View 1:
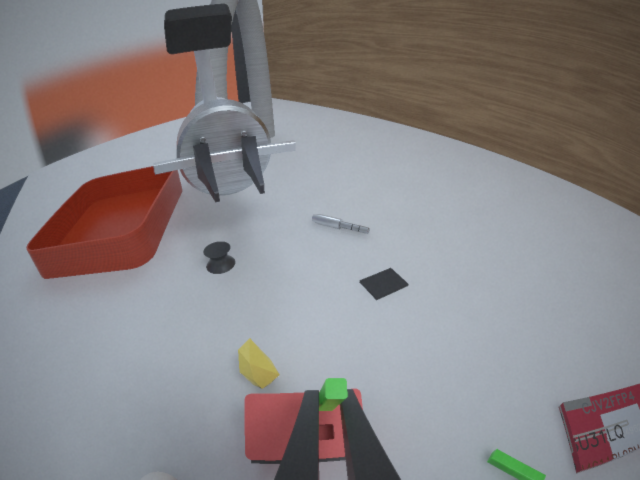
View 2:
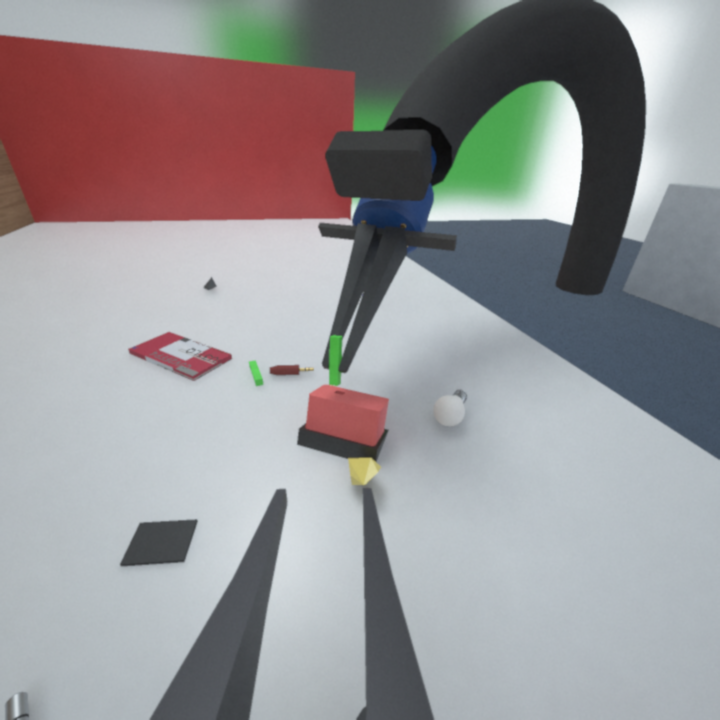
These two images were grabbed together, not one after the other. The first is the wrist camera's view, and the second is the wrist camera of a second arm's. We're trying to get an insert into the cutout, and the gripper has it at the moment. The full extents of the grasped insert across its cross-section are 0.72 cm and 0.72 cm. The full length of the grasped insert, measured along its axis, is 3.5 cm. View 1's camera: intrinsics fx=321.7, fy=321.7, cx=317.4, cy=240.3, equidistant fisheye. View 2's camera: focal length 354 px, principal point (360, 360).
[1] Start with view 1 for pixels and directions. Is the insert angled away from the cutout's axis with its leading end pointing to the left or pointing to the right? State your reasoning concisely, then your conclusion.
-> Leading end at (325, 403)
30 mm back along its center line: (334, 391)
If it were straight, that would be at (325, 391)
The difference has a component of 8.5 px to the right
At about 2.91 px/mm, that's 8.5 / 2.91 = 2.9 mm
Its back end leans asin(2.9 / 30) = 6° that way, so its leading end points to the left
So: left

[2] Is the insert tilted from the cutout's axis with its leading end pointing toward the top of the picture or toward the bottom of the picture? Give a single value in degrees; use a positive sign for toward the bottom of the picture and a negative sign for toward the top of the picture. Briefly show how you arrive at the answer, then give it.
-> Leading end at (325, 403)
30 mm back along its center line: (334, 391)
If it were straight, that would be at (325, 391)
The difference has a component of 0.7 px toward the top of the picture
At about 2.76 px/mm, that's 0.7 / 2.76 = 0.3 mm
Its back end leans asin(0.3 / 30) = 1° that way, so its leading end points toward the bottom of the picture
So: +1

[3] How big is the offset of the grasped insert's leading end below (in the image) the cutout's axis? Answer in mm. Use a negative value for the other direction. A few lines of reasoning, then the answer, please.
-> Leading end at (325, 403), cutout at (325, 432)
Gap along the axis ≈ 9.8 mm
Pushed straight in, it lands at (325, 405)
Its miss has a component of 26.2 px toward the top of the picture
Scale that way ≈ 2.09 px/mm
Offset = 26.2 / 2.09 = 12.5 mm
So: -12.5
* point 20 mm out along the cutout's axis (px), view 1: (326, 429)
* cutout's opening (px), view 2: (339, 392)
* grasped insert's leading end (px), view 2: (334, 384)
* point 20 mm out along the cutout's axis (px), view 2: (343, 367)
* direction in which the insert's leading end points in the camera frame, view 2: [-0.04, 0.98, 0.20]
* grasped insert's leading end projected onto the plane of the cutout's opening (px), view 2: (333, 396)
